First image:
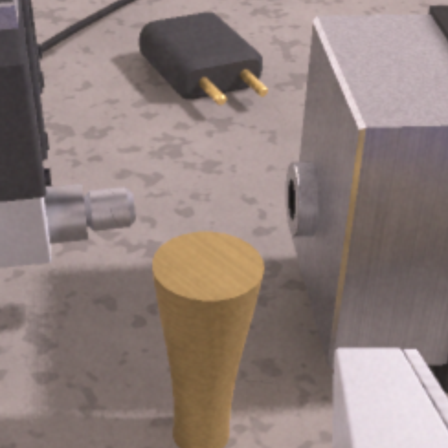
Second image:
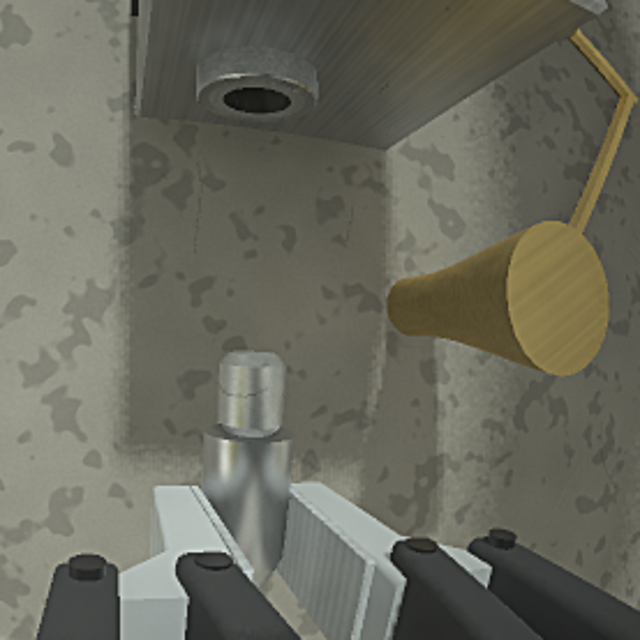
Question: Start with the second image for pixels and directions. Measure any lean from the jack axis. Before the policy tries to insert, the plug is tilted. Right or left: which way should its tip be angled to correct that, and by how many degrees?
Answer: Right, 3 degrees
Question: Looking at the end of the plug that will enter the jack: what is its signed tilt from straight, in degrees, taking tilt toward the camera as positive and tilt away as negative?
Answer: 4°
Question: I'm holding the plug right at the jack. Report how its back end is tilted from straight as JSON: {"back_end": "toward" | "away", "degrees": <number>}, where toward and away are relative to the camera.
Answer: {"back_end": "away", "degrees": 4}
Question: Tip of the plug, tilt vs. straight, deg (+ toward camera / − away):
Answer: 4°
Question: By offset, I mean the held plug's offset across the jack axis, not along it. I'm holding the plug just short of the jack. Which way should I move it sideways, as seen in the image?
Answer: Left.
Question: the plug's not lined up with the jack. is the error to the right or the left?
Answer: to the right
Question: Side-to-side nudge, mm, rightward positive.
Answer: -0.9 mm
